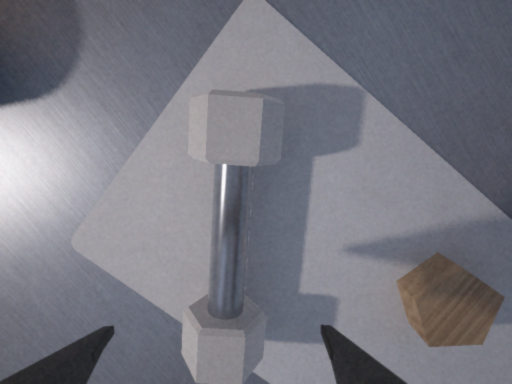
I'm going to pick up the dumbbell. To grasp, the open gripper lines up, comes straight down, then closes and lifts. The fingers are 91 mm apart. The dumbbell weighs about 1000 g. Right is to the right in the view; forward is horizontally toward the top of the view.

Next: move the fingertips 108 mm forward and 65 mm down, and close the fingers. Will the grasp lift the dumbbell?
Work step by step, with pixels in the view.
Open fingertips: [147, 93] and [303, 94]
Their height above the table: 27 mm
Way in: clear.
The fingers overlap it by 20 mm from their tips.
They meet a corner or a slope.
That's too steep for friction to hold.
Answer: No.

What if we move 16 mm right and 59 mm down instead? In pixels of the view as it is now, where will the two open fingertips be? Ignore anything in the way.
[180, 270] and [324, 270]

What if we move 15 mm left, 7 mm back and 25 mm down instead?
[108, 310] and [281, 310]

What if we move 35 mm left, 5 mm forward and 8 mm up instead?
[20, 330] and [241, 329]

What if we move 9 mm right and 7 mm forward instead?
[133, 314] and [340, 313]

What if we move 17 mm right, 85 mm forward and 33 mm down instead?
[164, 133] and [347, 134]

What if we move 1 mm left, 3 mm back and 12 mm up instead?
[99, 355] and [323, 353]
